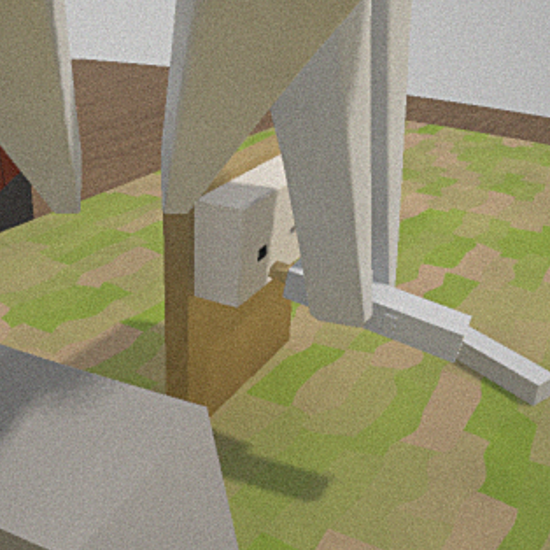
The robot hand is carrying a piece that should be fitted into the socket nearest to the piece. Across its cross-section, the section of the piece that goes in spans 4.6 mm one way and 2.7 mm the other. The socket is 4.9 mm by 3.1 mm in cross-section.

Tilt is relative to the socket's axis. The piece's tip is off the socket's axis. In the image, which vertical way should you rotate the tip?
Down
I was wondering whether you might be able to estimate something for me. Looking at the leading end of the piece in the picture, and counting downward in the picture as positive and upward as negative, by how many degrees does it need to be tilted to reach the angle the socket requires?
+7°
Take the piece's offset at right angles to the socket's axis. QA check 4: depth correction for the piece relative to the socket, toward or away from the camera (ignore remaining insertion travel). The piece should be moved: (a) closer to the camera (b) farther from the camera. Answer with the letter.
b
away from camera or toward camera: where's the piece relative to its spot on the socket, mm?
toward camera, 3.9 mm
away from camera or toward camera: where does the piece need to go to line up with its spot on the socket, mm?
away from camera, 3.9 mm
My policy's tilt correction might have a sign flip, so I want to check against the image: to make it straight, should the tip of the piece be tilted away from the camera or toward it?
The tip should be tilted away from the camera.
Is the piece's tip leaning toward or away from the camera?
It's leaning toward the camera.
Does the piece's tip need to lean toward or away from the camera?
It needs to lean away from the camera.
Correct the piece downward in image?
No
